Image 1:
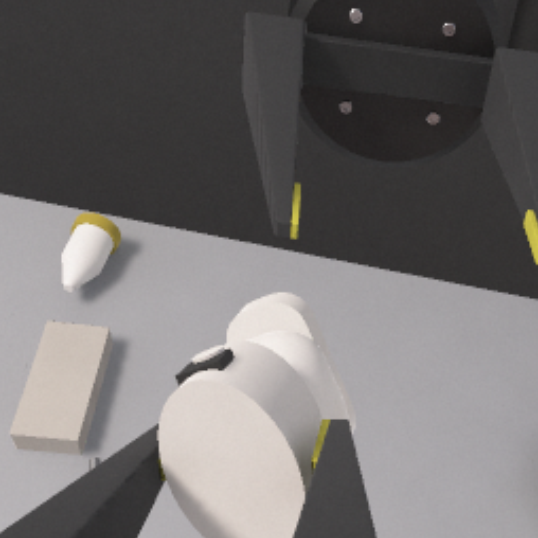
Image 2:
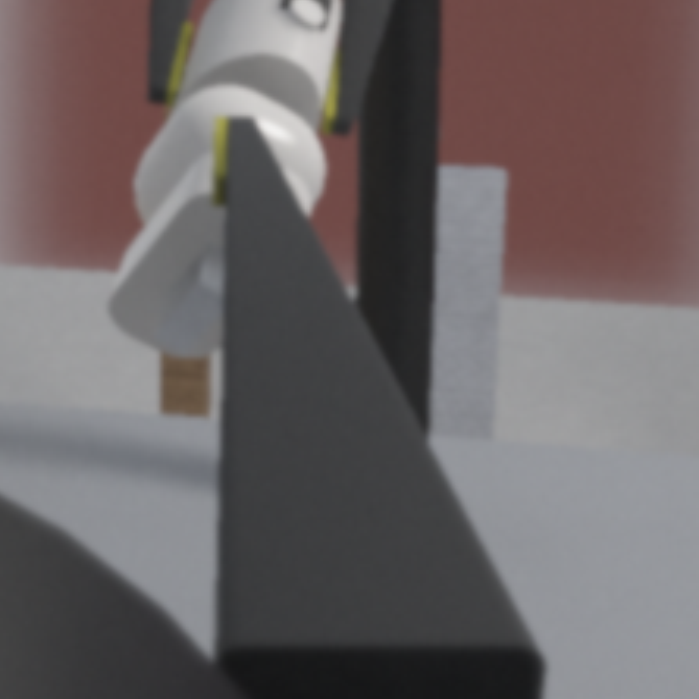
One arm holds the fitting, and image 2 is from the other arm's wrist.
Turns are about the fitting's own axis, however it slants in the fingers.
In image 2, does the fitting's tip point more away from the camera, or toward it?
Toward

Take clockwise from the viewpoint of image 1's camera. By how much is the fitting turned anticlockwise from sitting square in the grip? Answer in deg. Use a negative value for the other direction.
21

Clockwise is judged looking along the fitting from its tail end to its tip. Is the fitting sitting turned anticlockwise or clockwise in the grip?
Anticlockwise

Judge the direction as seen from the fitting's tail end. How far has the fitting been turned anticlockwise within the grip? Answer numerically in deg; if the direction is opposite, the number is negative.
21

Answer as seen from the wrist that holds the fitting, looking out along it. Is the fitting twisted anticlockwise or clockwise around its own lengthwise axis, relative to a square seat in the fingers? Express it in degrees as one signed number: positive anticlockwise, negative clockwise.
21
